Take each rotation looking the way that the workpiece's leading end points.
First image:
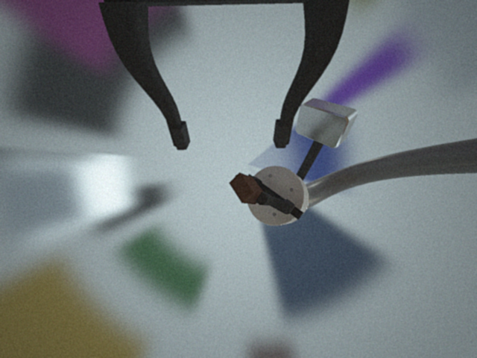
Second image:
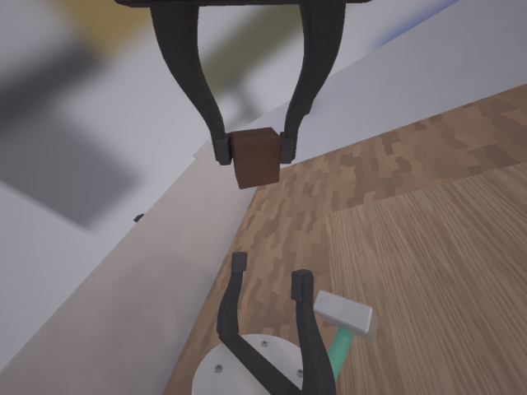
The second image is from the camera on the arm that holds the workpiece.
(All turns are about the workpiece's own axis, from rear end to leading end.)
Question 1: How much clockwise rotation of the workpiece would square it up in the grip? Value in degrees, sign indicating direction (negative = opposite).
16
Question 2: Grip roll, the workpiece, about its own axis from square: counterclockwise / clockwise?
counterclockwise
